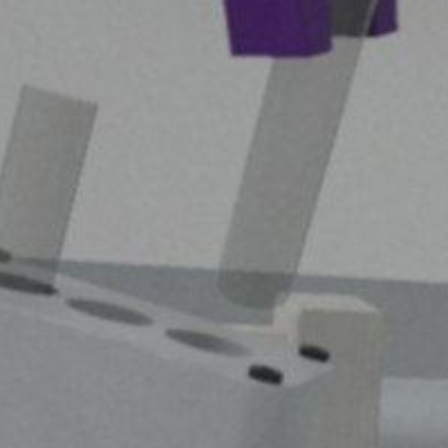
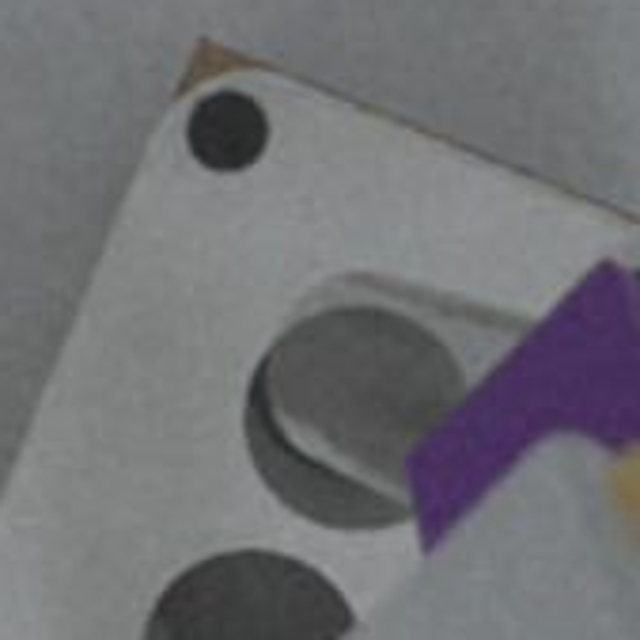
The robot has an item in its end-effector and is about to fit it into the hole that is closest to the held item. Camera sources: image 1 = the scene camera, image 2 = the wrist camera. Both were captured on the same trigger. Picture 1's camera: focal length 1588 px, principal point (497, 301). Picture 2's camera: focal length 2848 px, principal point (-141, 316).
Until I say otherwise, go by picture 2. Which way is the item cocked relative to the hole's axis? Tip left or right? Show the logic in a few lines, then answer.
Tip at (356, 367)
10 mm back along its center line: (408, 388)
If it were straight, that would be at (360, 383)
The difference has a component of 48.1 px right
At about 13.87 px/mm, that's 48.1 / 13.87 = 3.5 mm
Its tail end leans asin(3.5 / 10) = 20° that way, so its tip points left
Final answer: Left
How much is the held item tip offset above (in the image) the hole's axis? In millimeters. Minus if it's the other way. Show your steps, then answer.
Tip at (356, 367), hole at (357, 419)
Gap along the axis ≈ 12.3 mm
Pushed straight in, it lands at (351, 350)
Its miss has a component of 68.6 px up in the image
Scale that way ≈ 12.33 px/mm
Offset = 68.6 / 12.33 = 5.6 mm
Final answer: 5.6
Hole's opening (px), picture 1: (209, 343)
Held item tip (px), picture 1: (251, 291)
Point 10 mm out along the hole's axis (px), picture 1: (221, 295)
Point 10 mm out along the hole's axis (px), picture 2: (361, 436)
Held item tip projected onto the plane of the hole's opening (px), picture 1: (235, 348)
